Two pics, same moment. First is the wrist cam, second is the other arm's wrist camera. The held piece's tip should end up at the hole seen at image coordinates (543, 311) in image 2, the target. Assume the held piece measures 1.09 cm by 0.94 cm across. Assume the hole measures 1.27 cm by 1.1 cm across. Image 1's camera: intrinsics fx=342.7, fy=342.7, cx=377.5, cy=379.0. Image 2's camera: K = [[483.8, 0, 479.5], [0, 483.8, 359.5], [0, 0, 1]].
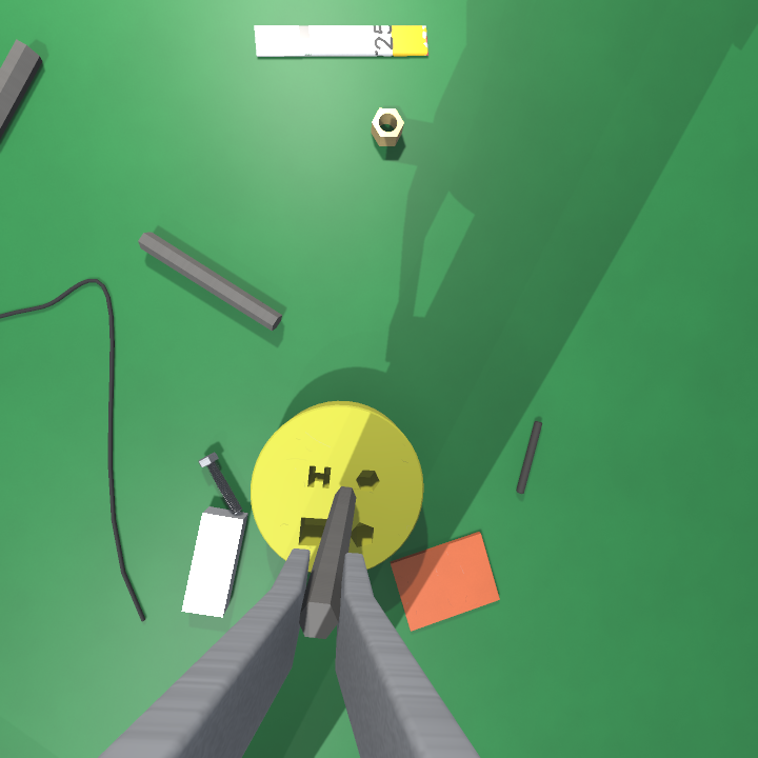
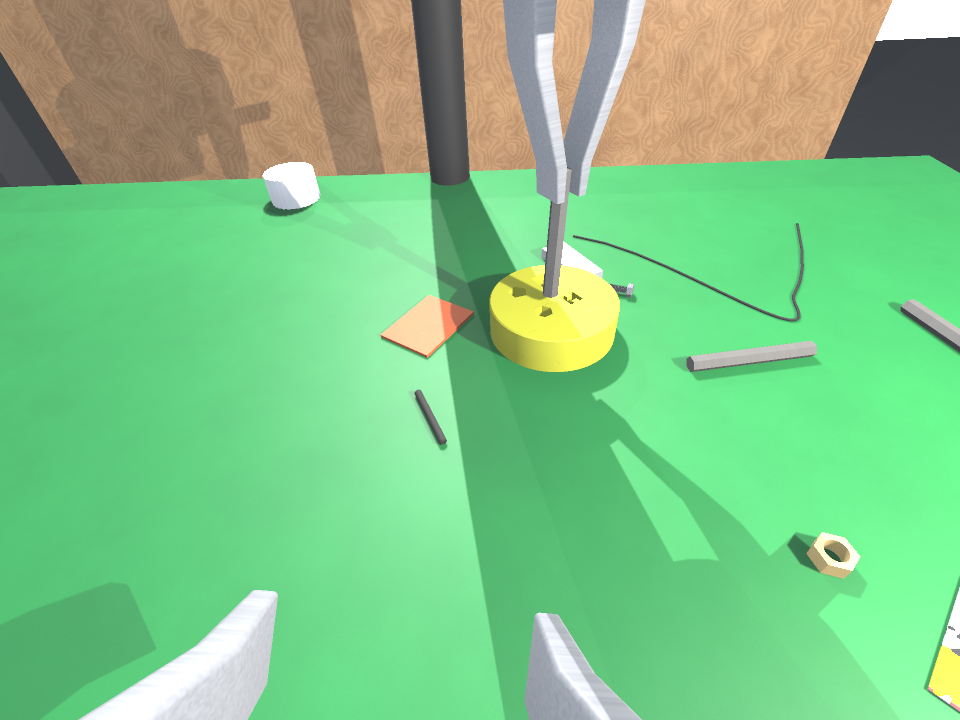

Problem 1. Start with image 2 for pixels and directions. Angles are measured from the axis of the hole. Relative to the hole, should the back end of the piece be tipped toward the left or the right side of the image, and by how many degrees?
Toward the left side, 1.7 degrees

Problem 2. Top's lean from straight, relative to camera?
4.2° away from the camera.

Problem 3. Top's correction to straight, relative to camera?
4.2° toward the camera.

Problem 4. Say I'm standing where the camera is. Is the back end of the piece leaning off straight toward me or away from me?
Away

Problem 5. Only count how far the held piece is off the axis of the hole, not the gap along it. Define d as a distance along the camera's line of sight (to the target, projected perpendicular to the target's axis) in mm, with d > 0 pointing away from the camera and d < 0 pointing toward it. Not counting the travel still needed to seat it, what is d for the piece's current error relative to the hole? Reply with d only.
12

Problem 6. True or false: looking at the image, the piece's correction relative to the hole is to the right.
False

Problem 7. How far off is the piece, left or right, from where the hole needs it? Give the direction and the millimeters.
4 mm right

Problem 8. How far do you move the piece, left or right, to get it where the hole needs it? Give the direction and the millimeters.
4 mm left
